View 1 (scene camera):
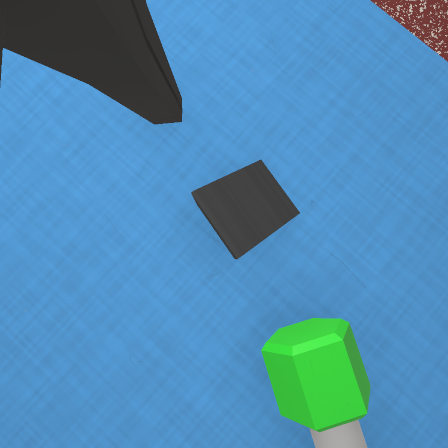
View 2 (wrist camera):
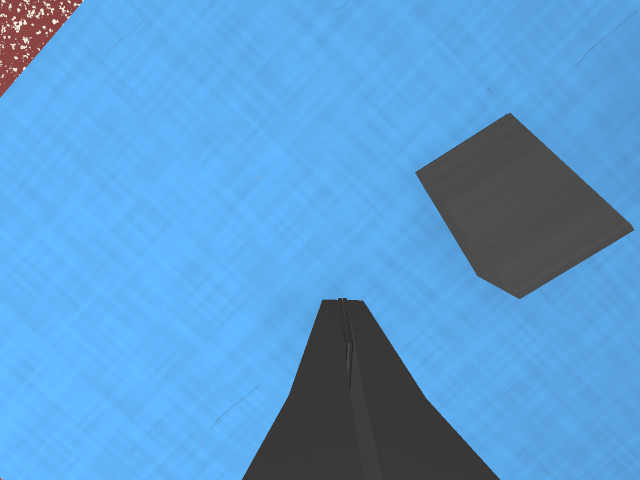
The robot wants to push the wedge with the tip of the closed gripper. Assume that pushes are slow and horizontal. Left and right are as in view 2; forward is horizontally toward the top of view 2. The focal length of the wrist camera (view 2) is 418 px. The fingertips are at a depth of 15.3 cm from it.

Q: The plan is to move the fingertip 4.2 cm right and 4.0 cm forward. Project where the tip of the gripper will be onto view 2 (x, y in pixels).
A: (461, 207)

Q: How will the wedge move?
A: It slides, and turns clockwise by about 25° (seen from above).
